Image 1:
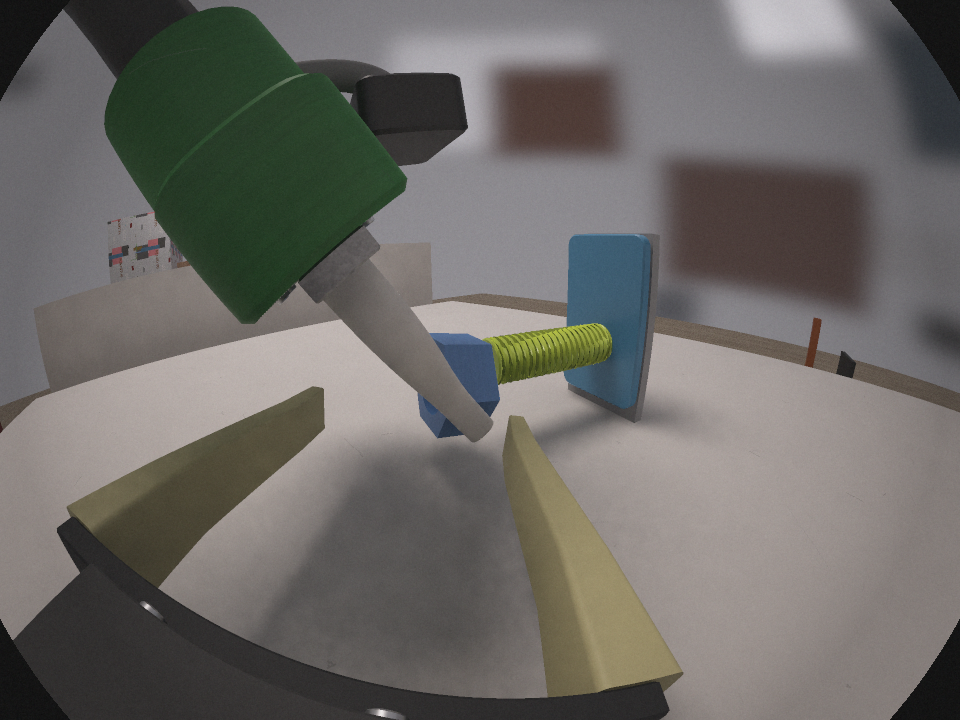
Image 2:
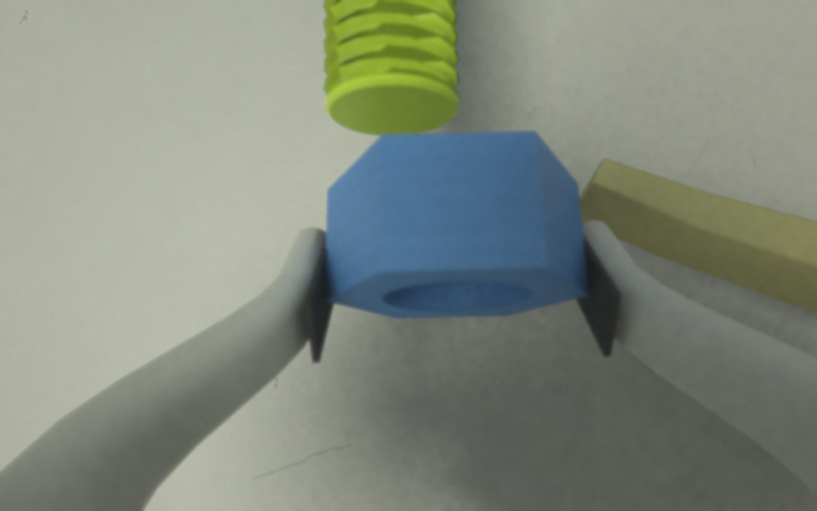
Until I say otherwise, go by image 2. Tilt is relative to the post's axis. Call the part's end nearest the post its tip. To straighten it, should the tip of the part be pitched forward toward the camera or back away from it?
The tip should be pitched forward toward the camera.
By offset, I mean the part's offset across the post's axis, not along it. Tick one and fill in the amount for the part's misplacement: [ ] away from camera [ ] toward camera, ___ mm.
Away from camera, 4.1 mm
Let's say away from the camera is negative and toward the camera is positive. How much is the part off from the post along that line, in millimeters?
-4.1 mm
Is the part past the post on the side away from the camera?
Yes
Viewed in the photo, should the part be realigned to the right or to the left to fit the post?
Left
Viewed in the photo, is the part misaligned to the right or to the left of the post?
Right
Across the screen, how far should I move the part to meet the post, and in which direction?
10.1 mm to the left
